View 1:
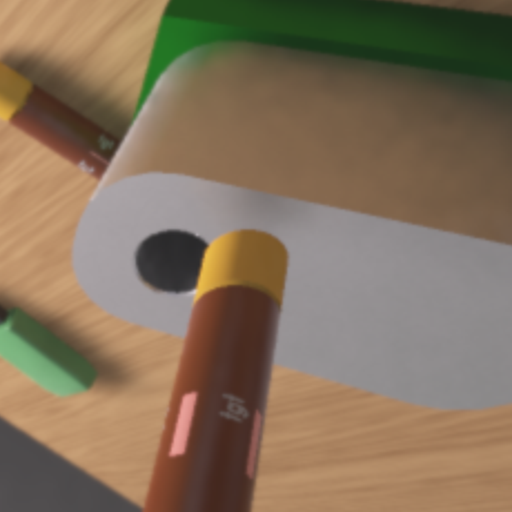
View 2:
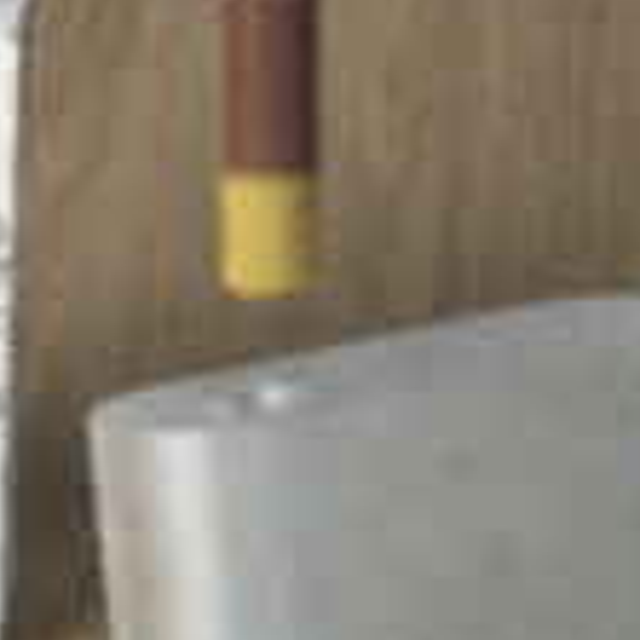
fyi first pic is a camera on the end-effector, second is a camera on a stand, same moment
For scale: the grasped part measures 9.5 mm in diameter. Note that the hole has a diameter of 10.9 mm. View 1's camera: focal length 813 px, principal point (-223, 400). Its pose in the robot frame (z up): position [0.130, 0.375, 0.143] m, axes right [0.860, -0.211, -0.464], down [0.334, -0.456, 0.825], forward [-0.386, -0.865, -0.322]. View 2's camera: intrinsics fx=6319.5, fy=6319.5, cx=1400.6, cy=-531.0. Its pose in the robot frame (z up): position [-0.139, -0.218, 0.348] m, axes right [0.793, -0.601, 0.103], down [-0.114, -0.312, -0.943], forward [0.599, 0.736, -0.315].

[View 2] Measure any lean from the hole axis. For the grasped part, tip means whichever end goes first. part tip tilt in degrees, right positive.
-5

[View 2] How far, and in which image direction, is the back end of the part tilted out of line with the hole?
5° to the right

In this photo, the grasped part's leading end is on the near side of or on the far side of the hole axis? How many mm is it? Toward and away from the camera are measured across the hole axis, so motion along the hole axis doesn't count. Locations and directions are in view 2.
12 mm to the far side

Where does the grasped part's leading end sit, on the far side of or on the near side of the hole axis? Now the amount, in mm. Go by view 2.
12 mm to the far side

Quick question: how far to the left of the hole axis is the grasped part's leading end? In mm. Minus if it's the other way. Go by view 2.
-3
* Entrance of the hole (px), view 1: (174, 264)
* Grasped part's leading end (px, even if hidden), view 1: (246, 255)
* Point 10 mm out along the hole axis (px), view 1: (158, 302)
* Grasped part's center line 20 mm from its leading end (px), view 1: (226, 359)
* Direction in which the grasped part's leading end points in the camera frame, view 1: [0.44, -0.70, 0.56]
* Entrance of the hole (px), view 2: (251, 397)
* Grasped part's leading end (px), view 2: (273, 289)
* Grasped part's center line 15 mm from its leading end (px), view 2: (271, 138)
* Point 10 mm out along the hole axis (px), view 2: (241, 294)
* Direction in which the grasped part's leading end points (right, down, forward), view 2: [0.00, 1.00, 0.08]
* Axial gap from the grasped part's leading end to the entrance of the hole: 8 mm
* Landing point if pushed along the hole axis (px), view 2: (281, 369)
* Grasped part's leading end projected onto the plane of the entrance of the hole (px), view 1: (256, 223)

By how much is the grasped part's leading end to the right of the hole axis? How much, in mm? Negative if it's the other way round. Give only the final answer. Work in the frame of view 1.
8
